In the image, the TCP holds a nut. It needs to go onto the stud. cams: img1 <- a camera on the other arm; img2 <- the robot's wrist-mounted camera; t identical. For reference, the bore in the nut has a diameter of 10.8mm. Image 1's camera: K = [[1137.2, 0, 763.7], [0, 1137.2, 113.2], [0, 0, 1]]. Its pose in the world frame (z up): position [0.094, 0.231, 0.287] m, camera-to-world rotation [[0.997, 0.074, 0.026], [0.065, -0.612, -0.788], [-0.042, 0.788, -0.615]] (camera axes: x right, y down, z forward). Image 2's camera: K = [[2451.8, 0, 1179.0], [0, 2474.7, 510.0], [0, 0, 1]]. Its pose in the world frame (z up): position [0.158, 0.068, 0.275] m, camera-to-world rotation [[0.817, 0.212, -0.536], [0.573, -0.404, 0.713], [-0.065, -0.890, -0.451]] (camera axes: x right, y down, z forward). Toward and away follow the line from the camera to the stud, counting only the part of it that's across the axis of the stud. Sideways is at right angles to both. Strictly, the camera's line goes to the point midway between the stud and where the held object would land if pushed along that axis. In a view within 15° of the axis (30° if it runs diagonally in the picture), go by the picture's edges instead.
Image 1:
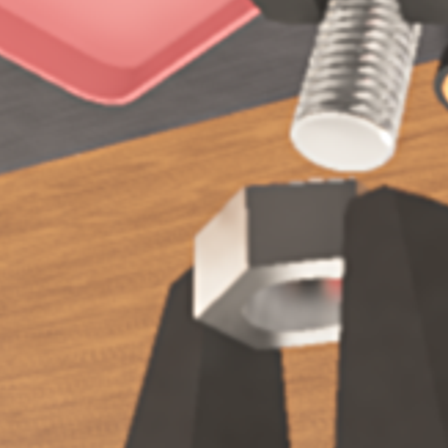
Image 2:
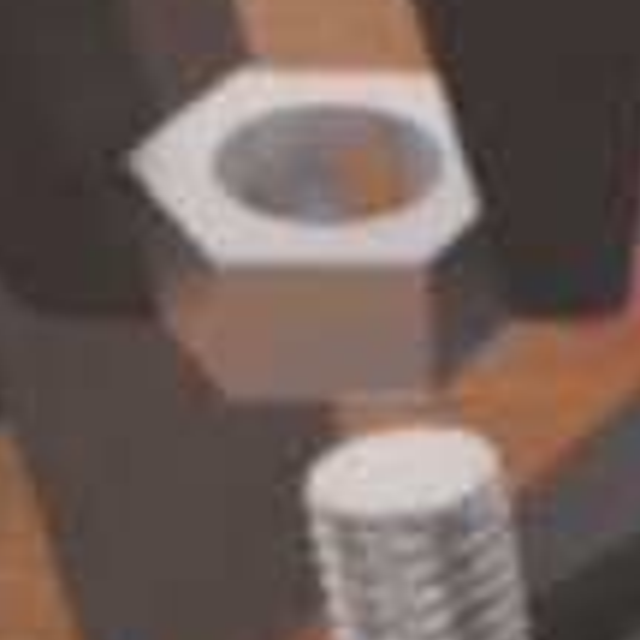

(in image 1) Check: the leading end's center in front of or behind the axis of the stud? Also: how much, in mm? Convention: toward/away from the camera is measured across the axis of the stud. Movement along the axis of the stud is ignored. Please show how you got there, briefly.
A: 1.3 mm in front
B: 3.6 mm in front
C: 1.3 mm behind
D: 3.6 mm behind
Image 1: leading end at (303, 224), stud at (341, 144)
Image 2: leading end at (341, 304), stud at (403, 468)
Let g be the gap along the axis, d the offset away from image 1's camera, and s the offset to the right in image 1
s ≈ -1.5 mm
In image 1 it looks 8.2 mm out along the axis: 0.82 g + 0.57 d = 8.2
In image 2 it looks -1.6 mm across the axis (right is positive): -0.97 d + 0.25 s = -1.6
Solving: g = 9.1 mm, d = 1.3 mm
=> C
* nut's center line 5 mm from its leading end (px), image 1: (306, 271)
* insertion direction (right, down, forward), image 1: [-0.03, -0.79, 0.62]
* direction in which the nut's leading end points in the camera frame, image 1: [-0.26, -0.81, 0.52]
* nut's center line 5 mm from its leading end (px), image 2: (334, 222)
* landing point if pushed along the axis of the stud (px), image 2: (370, 463)
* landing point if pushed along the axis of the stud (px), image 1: (324, 148)
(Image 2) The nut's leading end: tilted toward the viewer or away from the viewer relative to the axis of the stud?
away
